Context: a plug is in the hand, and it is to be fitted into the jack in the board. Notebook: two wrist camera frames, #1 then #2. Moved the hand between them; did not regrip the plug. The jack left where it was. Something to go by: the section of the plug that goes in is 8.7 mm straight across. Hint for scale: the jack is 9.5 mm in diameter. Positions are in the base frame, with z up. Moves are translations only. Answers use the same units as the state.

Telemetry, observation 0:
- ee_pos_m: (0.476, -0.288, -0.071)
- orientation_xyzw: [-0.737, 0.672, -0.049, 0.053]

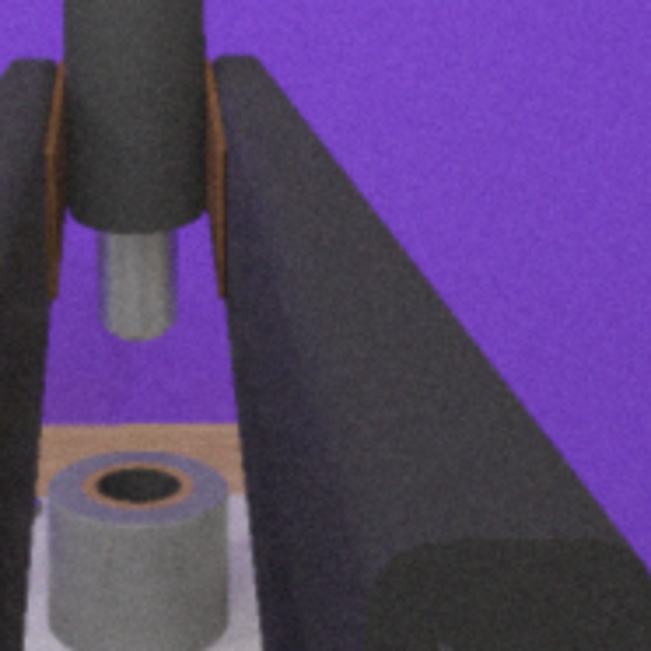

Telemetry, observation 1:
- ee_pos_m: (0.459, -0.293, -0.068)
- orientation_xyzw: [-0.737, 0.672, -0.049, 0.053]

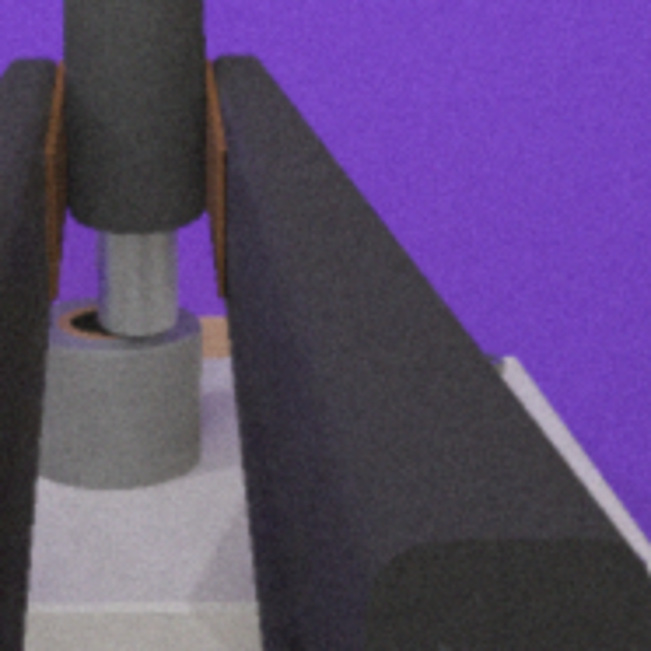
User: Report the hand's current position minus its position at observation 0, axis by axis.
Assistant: (-0.017, -0.005, 0.003)
